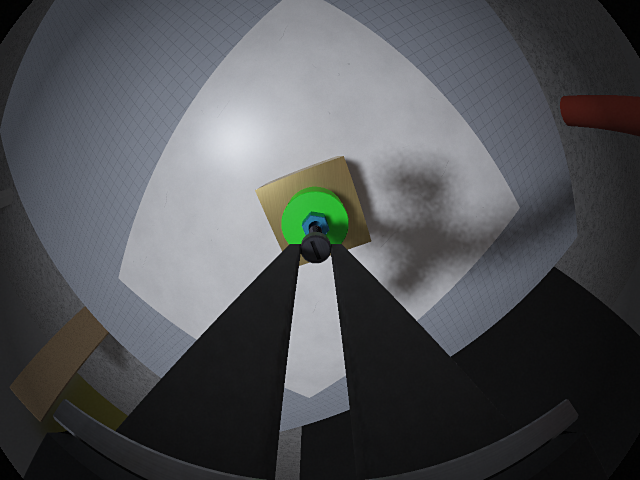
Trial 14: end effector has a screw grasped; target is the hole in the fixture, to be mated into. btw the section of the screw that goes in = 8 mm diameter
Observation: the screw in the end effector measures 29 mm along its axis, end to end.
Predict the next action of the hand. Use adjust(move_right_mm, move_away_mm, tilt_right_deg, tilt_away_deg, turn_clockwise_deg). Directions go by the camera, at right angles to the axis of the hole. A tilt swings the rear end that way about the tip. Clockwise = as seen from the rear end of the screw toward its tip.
adjust(0.0, 0.2, 0, 0, 0)
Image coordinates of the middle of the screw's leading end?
x=315, y=231
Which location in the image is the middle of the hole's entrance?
x=315, y=228
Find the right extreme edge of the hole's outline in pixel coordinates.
x=322, y=228
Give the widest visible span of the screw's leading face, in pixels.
13 px
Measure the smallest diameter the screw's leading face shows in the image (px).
12 px
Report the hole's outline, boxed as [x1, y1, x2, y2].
[308, 221, 322, 235]
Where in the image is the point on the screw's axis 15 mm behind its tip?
x=315, y=240
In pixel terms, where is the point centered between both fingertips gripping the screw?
x=315, y=247
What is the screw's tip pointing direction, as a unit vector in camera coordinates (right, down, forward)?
[0.00, -0.38, 0.93]
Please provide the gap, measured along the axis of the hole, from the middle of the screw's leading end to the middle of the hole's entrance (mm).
7.1 mm
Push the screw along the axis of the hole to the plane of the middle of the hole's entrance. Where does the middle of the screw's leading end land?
x=315, y=227
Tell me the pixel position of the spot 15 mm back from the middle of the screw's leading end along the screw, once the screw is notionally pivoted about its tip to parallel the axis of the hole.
x=315, y=240
